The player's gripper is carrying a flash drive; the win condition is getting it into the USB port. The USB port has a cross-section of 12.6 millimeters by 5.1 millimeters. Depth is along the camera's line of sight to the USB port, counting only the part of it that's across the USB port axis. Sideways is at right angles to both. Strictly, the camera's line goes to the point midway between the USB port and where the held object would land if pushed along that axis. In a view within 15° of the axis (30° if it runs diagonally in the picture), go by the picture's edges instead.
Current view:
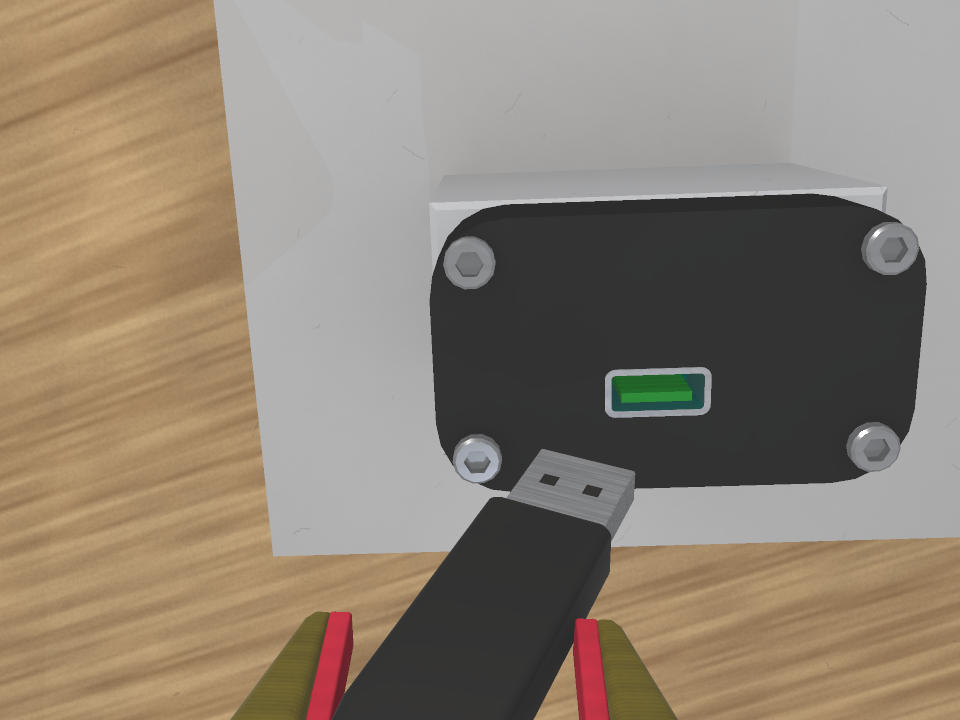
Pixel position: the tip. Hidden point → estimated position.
[587, 473]
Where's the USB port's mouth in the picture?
[657, 392]
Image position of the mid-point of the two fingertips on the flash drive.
[463, 629]
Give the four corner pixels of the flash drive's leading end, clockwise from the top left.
[541, 447], [636, 470], [634, 500], [541, 476]
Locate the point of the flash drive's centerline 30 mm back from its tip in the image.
[479, 645]
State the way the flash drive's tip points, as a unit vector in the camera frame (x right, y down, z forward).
[0.44, -0.46, 0.77]
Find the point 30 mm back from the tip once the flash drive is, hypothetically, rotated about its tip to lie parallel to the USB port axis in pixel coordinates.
[620, 603]
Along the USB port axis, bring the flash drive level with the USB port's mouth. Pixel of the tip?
[576, 429]
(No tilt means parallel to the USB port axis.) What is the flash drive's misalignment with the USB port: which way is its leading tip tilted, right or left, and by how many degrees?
Right, 29 degrees
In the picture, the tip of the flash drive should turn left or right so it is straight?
left
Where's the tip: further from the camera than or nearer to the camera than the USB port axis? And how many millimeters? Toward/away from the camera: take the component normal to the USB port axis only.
Further, 1 mm
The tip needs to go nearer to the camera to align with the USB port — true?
Yes
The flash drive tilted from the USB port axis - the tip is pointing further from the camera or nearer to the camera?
Nearer
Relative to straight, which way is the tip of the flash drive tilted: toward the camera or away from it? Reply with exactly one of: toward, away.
toward
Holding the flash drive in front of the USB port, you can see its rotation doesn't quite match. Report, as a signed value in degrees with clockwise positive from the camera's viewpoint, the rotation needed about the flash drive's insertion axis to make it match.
-3 degrees
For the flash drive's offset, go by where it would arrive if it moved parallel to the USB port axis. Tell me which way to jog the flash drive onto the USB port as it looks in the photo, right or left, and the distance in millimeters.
Right, 12 millimeters
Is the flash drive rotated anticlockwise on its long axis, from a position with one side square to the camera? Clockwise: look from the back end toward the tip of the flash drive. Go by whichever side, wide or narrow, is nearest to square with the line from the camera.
Yes
